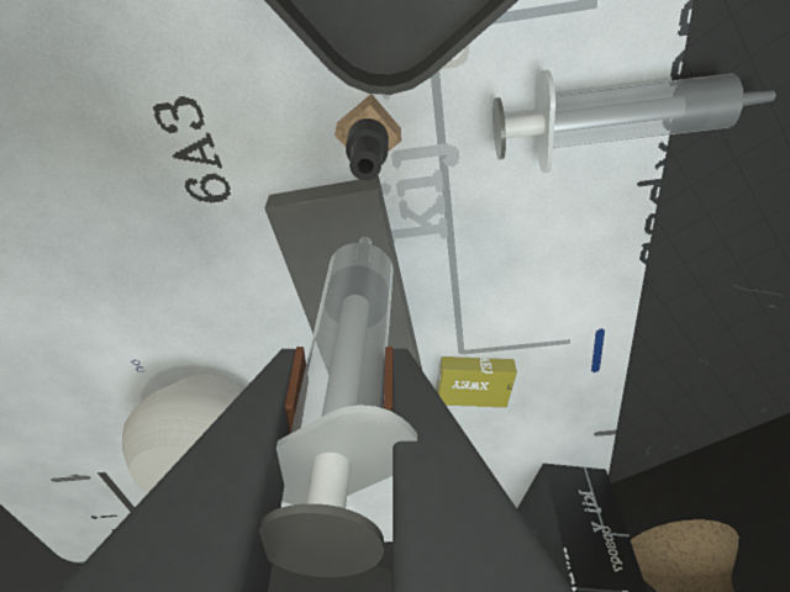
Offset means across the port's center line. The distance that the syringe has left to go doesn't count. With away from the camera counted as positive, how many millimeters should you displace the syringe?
-10 mm
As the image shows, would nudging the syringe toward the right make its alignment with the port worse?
Yes
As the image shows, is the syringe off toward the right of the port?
Yes
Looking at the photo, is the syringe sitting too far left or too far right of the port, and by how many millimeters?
Too far right, 2 mm
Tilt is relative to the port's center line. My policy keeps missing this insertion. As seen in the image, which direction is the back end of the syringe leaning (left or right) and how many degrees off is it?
Left, 2 degrees
